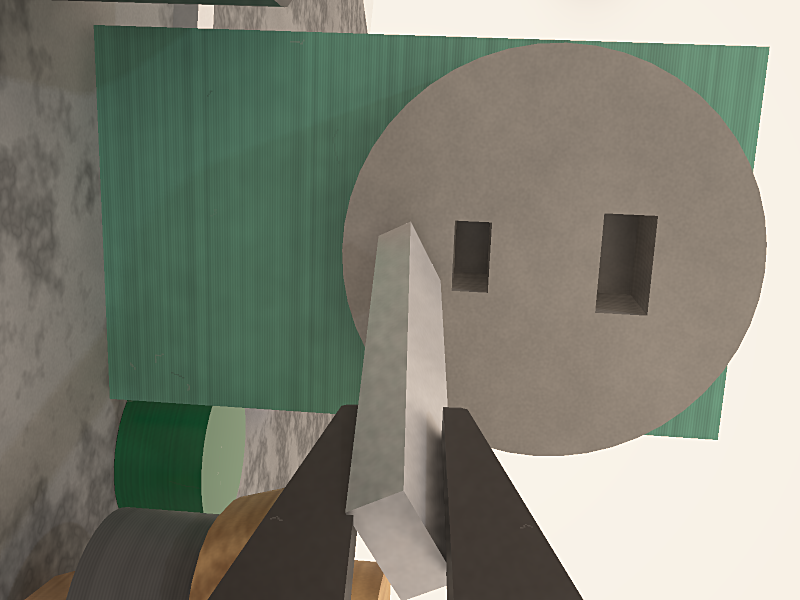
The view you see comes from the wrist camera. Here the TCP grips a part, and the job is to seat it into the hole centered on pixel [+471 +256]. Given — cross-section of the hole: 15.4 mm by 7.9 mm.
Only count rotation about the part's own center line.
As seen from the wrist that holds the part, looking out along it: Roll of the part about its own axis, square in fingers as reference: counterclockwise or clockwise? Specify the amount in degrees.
counterclockwise, 27°
